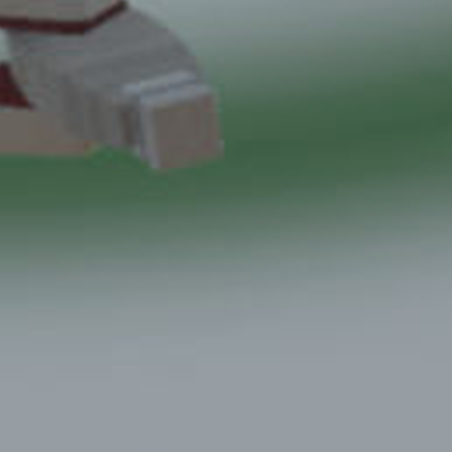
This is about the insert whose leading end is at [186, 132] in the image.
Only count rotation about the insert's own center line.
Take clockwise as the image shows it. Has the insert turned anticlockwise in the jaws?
Yes
